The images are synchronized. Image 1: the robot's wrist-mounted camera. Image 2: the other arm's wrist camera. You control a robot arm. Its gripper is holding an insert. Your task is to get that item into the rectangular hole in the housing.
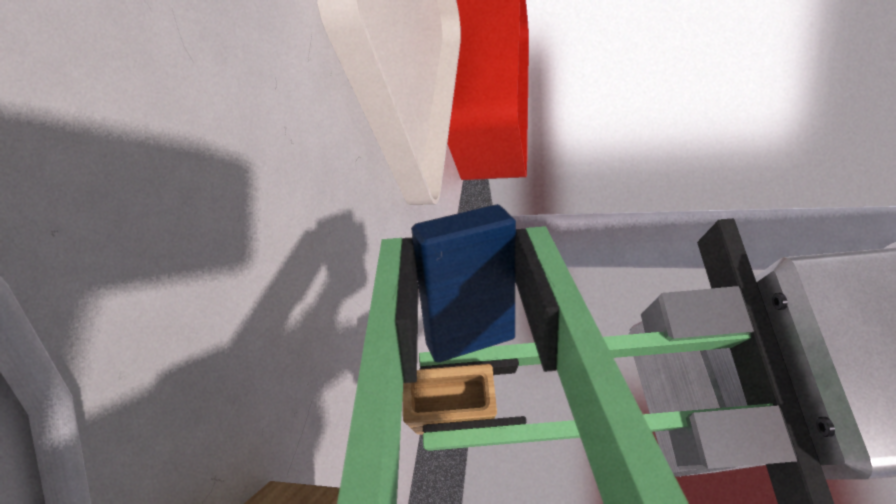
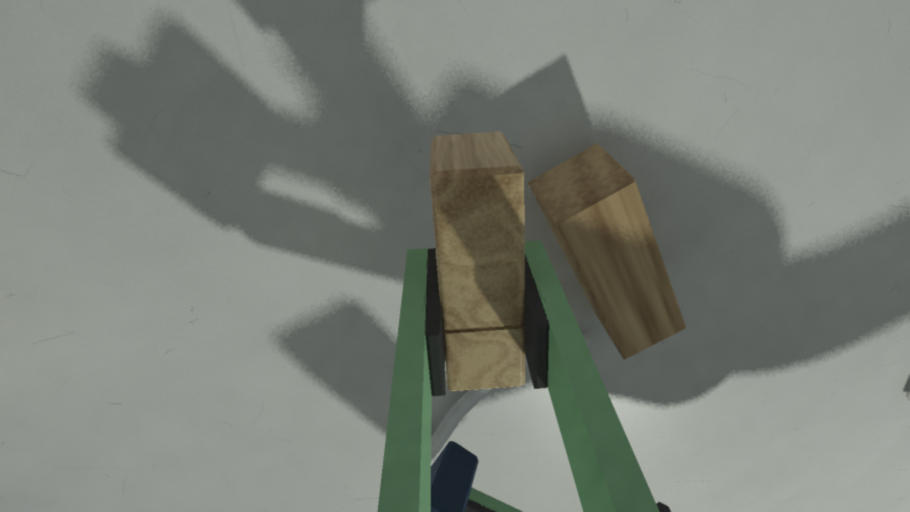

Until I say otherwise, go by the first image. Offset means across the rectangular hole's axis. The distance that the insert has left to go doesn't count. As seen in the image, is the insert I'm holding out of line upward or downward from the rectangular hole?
upward
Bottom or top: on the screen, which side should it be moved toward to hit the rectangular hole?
bottom
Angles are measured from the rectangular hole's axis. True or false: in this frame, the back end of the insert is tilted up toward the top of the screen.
True
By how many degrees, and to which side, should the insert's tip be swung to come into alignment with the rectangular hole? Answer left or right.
3 degrees, left
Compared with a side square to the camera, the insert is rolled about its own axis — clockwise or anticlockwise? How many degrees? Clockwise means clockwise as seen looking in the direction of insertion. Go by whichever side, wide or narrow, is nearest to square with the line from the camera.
19 degrees anticlockwise
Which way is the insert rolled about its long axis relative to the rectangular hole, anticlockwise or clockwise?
anticlockwise
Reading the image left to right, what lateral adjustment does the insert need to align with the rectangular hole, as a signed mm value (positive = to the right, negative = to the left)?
-6 mm
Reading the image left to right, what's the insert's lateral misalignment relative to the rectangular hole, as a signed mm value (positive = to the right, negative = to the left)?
+6 mm
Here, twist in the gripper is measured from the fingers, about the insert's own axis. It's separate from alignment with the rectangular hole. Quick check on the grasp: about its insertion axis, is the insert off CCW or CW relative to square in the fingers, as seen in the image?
CCW
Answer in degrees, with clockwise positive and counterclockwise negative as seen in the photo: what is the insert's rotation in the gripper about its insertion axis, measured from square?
-17°
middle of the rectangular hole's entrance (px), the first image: (448, 392)
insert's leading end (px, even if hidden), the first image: (470, 341)
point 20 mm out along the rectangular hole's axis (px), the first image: (446, 380)
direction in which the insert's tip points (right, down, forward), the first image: [0.07, 0.84, 0.54]
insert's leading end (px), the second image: (456, 476)
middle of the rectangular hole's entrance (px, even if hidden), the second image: (481, 347)
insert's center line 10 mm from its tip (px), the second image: (434, 504)
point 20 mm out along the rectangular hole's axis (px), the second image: (484, 422)
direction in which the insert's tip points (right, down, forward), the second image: [0.49, -0.80, -0.35]
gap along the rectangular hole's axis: 28 mm
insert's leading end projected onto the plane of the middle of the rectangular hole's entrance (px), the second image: (447, 370)
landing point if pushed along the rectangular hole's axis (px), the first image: (469, 366)
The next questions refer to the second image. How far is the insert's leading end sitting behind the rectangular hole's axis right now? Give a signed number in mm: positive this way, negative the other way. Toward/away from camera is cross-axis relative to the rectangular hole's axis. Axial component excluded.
-7
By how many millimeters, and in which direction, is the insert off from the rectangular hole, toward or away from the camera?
7 mm toward the camera
